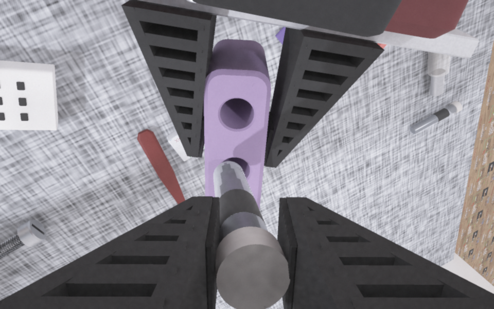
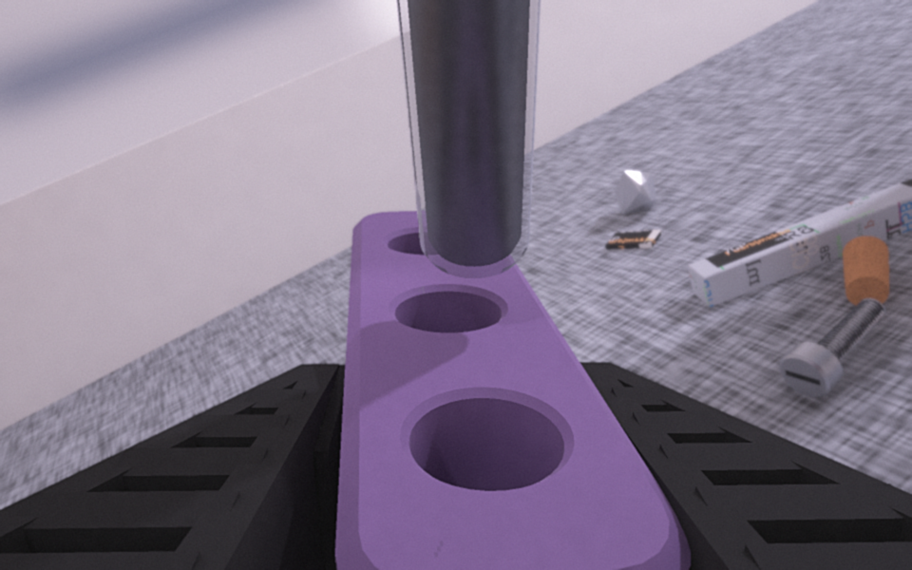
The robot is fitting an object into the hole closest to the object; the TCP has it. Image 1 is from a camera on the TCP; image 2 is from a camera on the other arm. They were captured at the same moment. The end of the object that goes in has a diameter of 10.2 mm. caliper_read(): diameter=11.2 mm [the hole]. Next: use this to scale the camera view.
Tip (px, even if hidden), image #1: (228, 175)
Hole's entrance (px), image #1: (234, 171)
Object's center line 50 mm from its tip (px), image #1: (246, 247)
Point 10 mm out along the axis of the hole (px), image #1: (234, 188)
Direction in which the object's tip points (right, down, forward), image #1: [-0.12, -0.22, 0.97]
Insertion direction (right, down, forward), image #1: [-0.01, -0.53, 0.85]
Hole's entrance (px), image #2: (448, 306)
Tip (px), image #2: (474, 246)
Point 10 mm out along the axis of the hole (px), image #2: (448, 213)
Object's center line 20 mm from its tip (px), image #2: (469, 33)
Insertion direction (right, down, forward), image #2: [-0.01, 0.93, 0.38]
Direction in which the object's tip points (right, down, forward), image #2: [0.04, 0.74, 0.67]
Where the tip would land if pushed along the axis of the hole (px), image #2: (473, 320)
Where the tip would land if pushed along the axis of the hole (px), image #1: (229, 162)
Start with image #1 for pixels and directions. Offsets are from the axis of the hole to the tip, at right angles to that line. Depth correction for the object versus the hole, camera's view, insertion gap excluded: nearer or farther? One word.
farther
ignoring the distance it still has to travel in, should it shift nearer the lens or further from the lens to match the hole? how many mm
further from the lens, 3.7 mm
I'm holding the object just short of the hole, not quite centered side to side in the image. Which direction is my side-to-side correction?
Rightward.
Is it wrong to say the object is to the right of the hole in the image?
Yes
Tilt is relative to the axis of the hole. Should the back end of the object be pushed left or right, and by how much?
Left, 5°
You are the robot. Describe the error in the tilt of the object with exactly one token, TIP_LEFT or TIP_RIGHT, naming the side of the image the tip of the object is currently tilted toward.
TIP_LEFT
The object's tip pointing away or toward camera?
away
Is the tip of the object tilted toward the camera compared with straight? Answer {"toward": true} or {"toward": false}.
{"toward": false}
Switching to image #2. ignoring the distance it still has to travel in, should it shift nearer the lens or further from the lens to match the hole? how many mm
further from the lens, 3.3 mm
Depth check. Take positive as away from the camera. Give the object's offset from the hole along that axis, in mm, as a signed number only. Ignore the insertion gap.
-3.3
